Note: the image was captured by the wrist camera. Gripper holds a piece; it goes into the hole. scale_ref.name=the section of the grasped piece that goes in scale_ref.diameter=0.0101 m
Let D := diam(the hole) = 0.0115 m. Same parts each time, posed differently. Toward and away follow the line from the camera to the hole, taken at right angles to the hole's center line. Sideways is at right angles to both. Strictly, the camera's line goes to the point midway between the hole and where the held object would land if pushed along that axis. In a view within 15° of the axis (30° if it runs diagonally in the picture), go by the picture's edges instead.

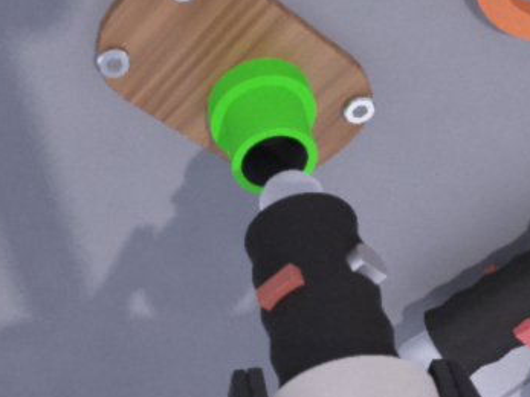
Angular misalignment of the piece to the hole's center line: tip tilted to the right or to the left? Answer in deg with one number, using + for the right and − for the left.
0

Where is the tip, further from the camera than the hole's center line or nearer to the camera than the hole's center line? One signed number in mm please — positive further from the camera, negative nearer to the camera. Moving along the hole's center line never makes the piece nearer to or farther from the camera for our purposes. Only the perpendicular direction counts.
-3.1

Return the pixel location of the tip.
(288, 189)

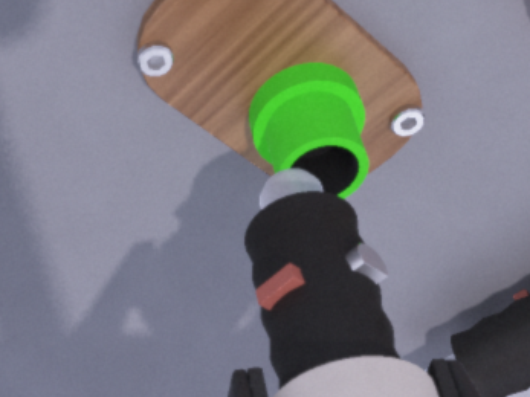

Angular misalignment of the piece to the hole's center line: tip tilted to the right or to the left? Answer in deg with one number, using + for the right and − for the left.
0

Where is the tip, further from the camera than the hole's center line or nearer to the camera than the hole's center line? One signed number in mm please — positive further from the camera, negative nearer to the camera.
+0.6

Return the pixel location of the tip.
(288, 187)

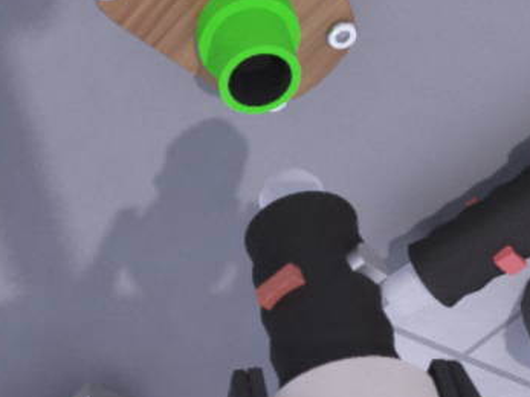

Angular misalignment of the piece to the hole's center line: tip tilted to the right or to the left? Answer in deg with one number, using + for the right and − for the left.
0

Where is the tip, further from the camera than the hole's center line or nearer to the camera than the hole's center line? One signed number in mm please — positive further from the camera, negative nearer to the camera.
0.0

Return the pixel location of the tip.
(288, 187)

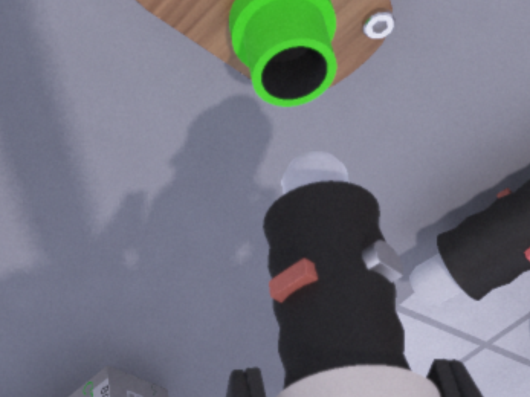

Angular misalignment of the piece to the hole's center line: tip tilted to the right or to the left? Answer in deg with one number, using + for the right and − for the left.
+3

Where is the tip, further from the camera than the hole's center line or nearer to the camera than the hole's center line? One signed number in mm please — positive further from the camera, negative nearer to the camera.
-1.2

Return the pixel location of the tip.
(312, 169)

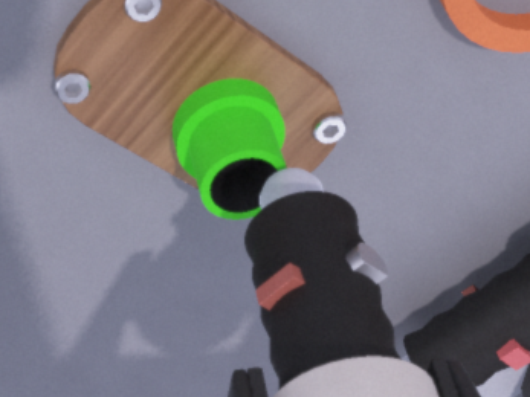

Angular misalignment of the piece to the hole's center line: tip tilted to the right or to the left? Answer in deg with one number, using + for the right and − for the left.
+3

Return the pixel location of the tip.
(288, 187)

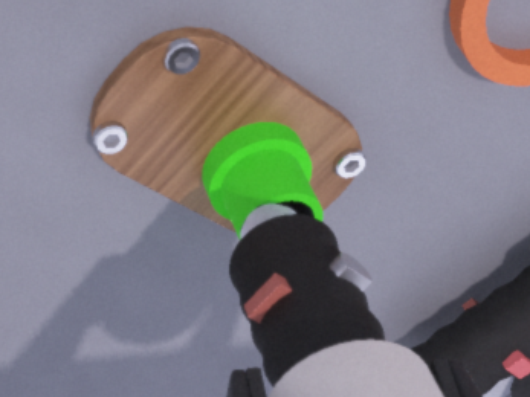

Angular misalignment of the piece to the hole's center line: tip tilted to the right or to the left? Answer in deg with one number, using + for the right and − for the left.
0

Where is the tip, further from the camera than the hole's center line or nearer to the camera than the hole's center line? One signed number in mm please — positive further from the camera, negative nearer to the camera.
-2.8

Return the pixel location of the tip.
(267, 225)

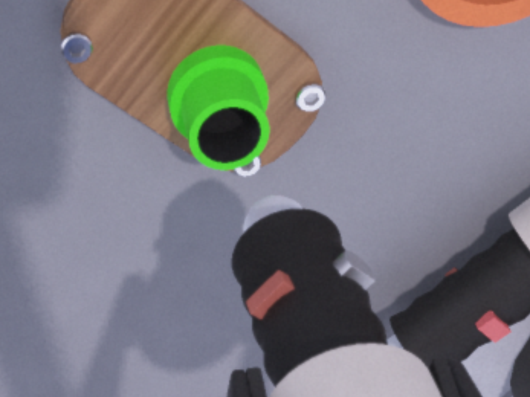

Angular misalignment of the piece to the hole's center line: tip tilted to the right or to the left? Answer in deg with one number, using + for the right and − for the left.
-2

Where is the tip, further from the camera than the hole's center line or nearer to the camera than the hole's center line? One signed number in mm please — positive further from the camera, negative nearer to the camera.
+2.4

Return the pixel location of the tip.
(271, 216)

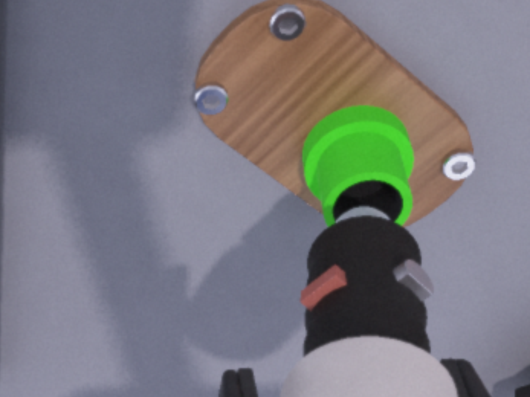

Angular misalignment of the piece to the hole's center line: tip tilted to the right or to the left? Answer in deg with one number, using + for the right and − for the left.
+5

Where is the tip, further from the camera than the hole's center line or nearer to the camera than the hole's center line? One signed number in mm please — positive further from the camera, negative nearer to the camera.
+1.7

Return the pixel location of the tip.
(362, 228)
